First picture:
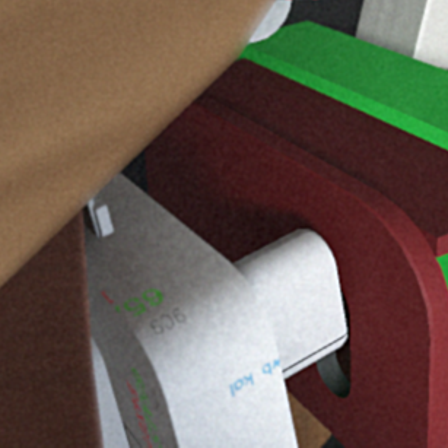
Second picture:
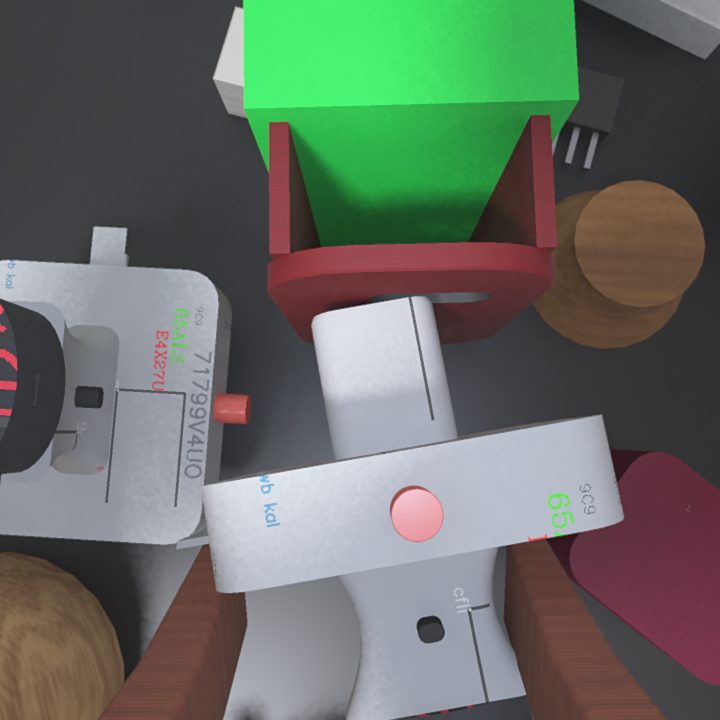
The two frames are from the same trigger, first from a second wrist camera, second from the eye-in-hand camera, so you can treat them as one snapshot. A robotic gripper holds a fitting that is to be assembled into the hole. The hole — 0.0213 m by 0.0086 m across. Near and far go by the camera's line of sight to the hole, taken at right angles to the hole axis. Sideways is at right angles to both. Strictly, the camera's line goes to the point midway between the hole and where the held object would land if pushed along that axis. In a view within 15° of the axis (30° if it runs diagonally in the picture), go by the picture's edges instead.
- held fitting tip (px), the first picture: (323, 285)
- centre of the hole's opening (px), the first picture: (332, 337)
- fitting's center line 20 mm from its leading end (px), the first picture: (214, 346)
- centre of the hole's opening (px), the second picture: (429, 298)
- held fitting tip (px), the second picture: (370, 308)
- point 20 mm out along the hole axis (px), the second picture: (433, 414)
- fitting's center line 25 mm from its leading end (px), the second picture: (397, 453)
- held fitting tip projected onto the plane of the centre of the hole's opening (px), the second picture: (370, 299)
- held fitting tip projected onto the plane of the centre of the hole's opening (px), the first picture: (332, 282)
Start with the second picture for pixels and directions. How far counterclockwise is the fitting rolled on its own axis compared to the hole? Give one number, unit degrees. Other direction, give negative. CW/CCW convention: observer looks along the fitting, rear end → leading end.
0
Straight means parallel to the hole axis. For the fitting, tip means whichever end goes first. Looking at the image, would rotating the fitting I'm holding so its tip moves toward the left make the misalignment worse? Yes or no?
Yes
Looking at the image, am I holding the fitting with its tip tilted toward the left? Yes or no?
Yes
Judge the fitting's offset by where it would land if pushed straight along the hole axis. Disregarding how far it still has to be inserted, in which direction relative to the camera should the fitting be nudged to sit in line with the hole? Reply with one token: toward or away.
away
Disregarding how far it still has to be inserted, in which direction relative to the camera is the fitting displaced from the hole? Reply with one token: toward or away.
toward
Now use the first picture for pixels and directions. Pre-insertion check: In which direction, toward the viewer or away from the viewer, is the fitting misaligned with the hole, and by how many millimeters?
Toward the viewer, 7.0 mm
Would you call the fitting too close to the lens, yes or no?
Yes
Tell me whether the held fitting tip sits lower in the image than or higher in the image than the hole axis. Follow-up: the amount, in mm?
7.4 mm higher
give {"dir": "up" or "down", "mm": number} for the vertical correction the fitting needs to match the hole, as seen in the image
{"dir": "down", "mm": 7.4}
